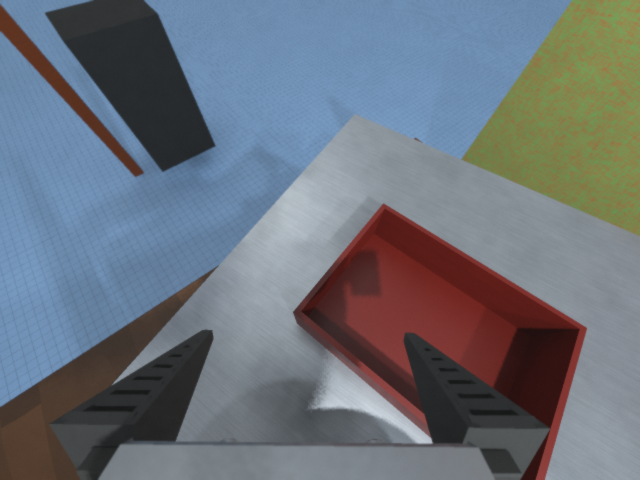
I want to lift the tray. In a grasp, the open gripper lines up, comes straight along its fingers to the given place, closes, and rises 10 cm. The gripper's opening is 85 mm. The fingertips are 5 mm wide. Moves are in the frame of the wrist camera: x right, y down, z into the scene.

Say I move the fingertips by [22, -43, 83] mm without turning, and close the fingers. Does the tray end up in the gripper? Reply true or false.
false

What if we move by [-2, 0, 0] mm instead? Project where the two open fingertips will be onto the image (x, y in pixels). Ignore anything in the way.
[207, 334] and [398, 336]

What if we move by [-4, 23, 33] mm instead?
[230, 352] and [378, 354]

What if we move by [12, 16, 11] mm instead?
[246, 357] and [420, 359]

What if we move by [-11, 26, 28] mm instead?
[214, 361] and [367, 363]
